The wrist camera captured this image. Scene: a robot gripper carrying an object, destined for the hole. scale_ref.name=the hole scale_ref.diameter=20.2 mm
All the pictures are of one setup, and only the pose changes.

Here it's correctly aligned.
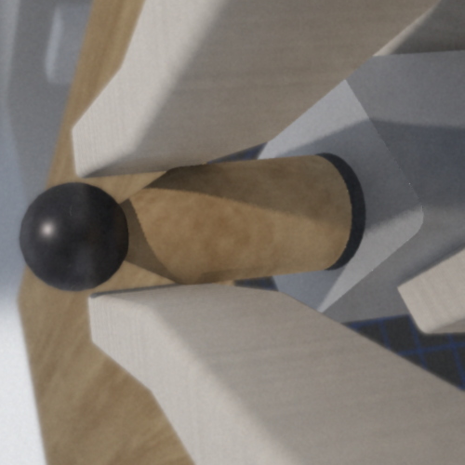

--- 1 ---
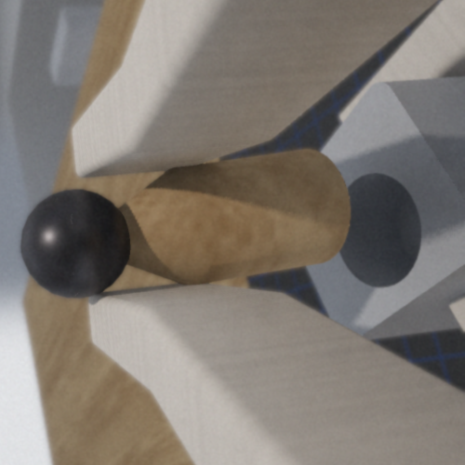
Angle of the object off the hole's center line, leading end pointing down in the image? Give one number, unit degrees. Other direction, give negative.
-3
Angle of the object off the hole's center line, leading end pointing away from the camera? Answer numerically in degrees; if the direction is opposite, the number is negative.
+1
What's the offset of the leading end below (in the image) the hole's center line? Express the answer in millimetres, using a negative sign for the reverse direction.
-5.3

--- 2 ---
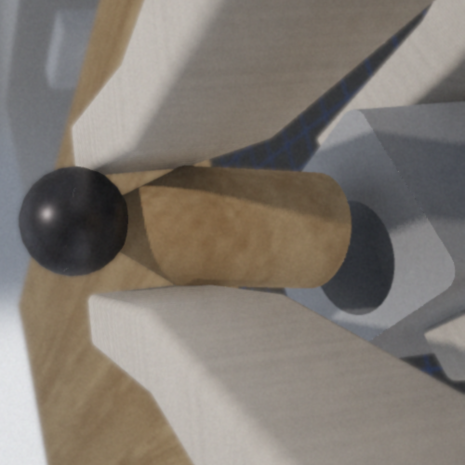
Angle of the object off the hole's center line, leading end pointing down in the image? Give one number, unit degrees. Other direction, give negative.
+7
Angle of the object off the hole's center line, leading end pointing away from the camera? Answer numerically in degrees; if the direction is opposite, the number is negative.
+1
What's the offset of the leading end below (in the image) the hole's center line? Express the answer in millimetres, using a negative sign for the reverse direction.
-5.3

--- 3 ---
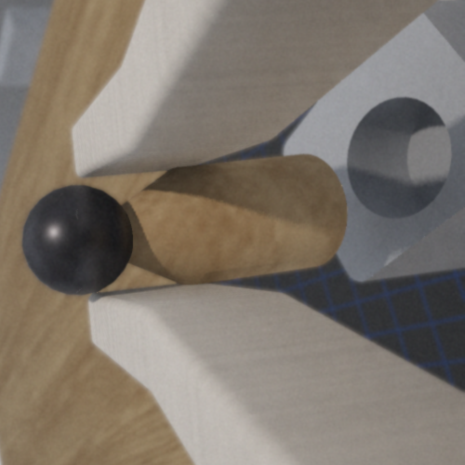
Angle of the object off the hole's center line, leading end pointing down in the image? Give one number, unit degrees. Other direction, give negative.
-2
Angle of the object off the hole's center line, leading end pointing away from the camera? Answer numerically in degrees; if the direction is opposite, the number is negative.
-2
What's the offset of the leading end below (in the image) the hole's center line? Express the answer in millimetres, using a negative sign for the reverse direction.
+7.5

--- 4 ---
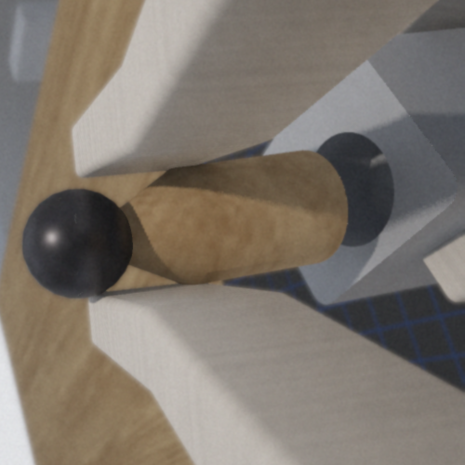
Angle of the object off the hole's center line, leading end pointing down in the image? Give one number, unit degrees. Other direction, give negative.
0
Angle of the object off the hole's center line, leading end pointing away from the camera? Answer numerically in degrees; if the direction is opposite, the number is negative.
0
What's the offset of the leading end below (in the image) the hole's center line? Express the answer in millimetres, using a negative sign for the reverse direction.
+1.9

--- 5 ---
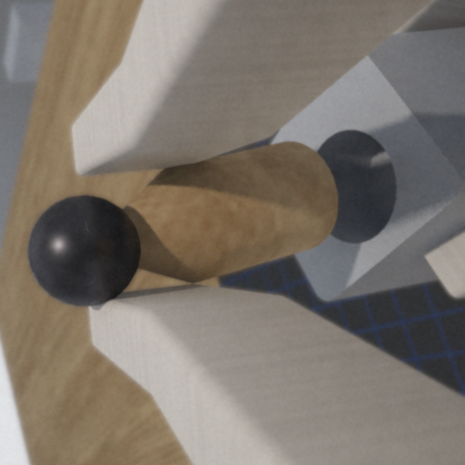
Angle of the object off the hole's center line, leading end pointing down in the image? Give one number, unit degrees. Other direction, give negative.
-5
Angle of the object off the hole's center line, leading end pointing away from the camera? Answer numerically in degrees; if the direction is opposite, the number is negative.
+6
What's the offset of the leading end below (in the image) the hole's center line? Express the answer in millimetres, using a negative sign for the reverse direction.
0.0

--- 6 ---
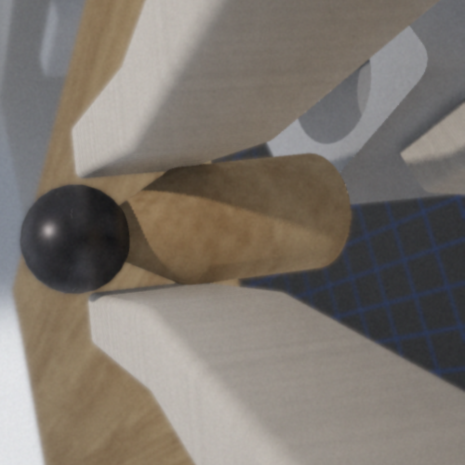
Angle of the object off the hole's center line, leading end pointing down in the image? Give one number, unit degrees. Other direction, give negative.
-1
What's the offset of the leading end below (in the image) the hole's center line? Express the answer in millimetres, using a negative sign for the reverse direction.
+21.2

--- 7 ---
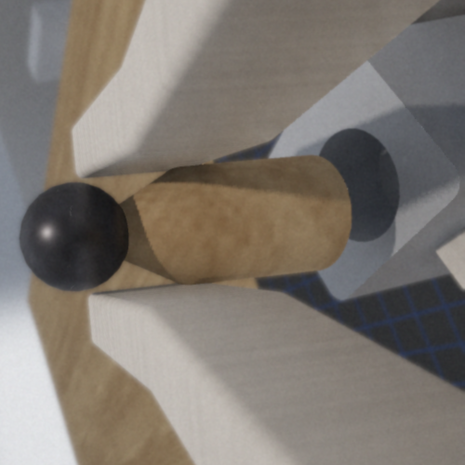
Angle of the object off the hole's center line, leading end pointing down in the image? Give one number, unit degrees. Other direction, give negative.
+7
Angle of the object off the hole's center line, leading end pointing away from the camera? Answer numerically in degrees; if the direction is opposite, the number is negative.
0
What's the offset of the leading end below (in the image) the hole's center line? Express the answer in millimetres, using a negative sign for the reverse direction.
+3.0
